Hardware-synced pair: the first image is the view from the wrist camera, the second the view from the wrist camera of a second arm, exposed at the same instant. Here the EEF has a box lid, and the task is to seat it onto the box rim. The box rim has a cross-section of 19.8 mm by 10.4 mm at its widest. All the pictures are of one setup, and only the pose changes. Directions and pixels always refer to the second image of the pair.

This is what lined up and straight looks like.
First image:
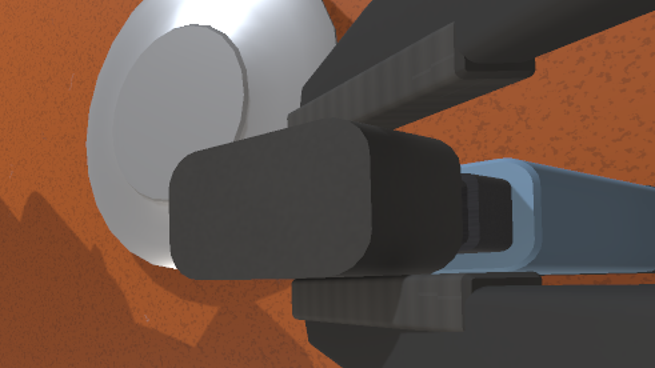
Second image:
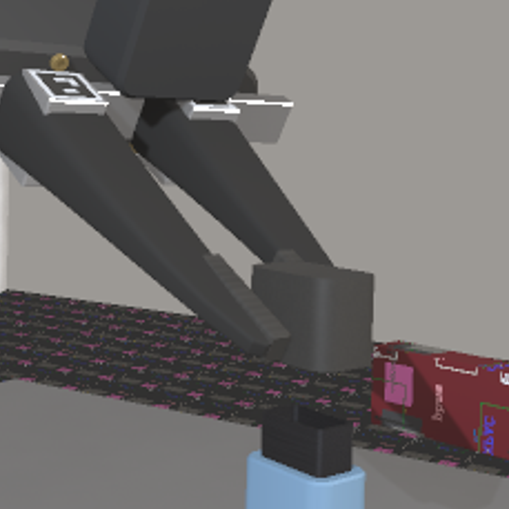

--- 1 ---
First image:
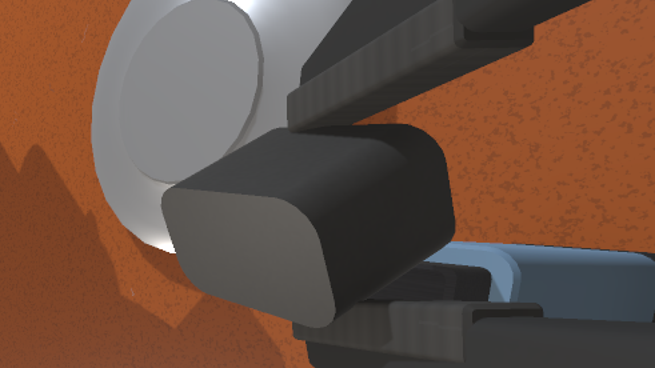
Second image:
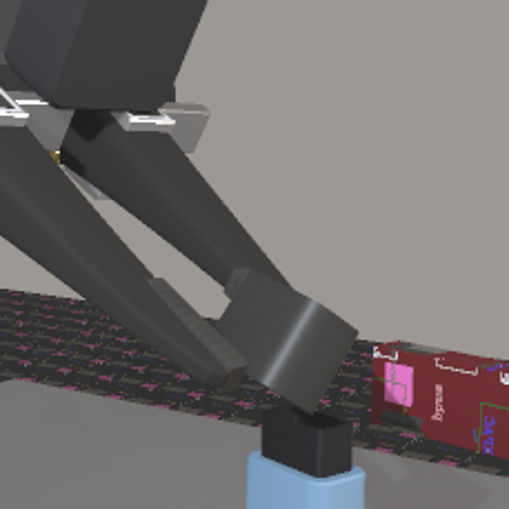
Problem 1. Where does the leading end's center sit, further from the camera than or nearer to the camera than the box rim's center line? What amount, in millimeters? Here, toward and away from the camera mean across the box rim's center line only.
10 mm nearer
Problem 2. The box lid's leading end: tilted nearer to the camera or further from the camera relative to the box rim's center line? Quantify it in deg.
14° nearer
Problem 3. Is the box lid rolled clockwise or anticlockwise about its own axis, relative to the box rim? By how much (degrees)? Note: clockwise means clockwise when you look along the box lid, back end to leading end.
1° clockwise
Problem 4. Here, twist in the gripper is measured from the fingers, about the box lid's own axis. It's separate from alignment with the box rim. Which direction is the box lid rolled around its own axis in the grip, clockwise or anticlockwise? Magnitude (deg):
15° clockwise
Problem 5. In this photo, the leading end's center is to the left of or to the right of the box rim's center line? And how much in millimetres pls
11 mm left
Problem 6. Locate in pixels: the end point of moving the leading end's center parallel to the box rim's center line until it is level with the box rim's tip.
[253, 427]
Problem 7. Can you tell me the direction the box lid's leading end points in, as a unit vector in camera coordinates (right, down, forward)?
[-0.52, 0.83, -0.20]

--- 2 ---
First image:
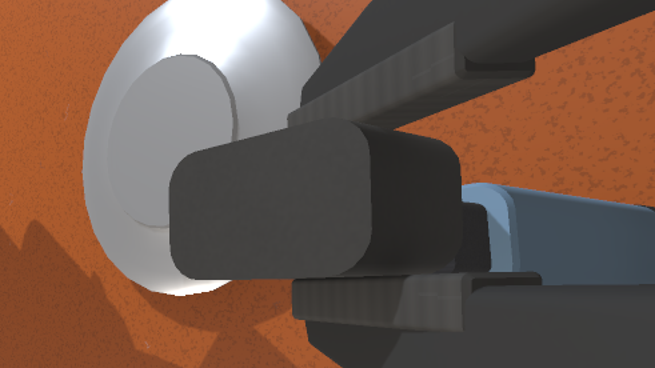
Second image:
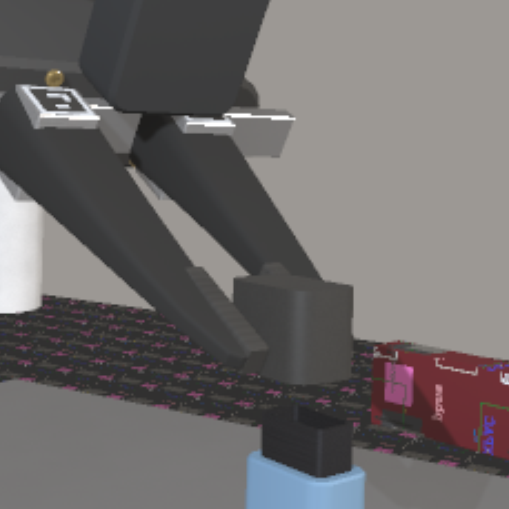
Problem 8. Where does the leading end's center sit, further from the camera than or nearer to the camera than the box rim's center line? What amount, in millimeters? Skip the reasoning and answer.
1 mm nearer
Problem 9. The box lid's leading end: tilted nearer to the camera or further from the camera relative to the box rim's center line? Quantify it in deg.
1° nearer
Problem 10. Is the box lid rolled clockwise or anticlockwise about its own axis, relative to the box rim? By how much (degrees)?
3° clockwise
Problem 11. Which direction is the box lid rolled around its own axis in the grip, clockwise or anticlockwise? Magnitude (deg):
0°
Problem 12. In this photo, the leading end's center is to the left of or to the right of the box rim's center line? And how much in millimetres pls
4 mm left
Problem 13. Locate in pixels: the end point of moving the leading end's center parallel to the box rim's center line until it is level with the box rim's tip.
[288, 416]
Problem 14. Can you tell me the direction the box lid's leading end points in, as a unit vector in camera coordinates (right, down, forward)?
[-0.03, 1.00, -0.01]

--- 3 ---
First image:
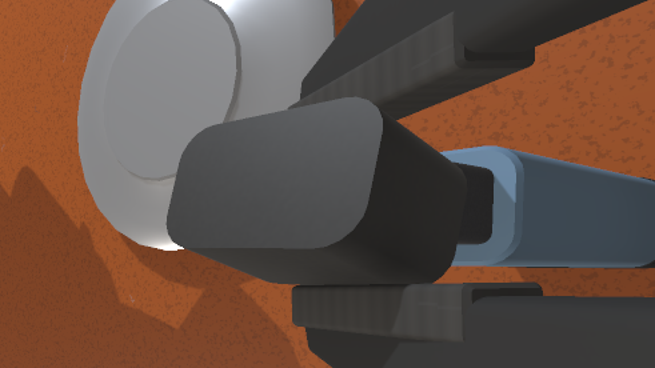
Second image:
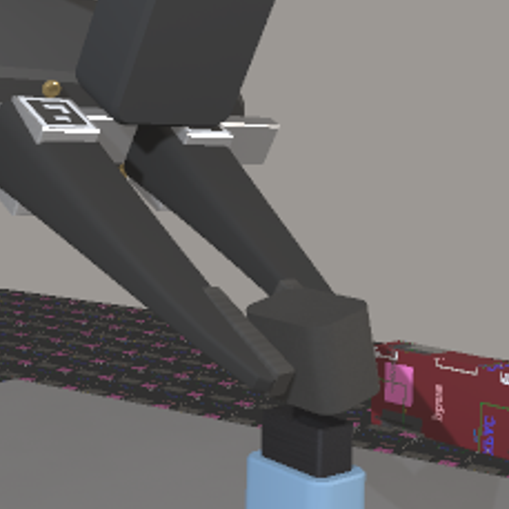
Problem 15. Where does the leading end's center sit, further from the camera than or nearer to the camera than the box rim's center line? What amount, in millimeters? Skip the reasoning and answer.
2 mm further
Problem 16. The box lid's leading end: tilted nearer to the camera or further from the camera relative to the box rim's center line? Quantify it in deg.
10° further
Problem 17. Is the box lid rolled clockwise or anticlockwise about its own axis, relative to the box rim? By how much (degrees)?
1° clockwise
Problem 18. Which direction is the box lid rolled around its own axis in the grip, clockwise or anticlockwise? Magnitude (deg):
4° clockwise
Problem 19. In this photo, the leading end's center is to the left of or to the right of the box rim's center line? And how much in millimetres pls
2 mm right
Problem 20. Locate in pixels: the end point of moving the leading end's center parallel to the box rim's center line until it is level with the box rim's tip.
[318, 415]
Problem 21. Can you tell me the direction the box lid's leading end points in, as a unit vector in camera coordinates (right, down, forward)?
[0.16, 0.97, 0.17]
